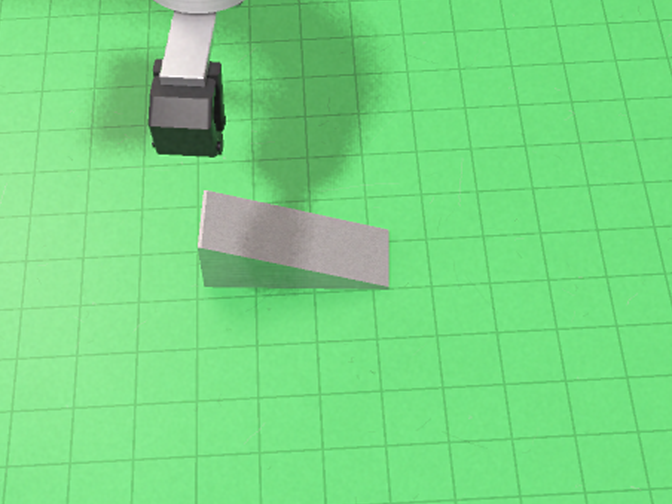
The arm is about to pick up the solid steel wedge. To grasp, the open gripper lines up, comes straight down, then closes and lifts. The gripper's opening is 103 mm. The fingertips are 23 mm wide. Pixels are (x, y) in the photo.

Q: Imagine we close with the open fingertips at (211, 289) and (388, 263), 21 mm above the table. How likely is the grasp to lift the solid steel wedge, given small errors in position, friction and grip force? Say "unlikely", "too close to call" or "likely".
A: unlikely
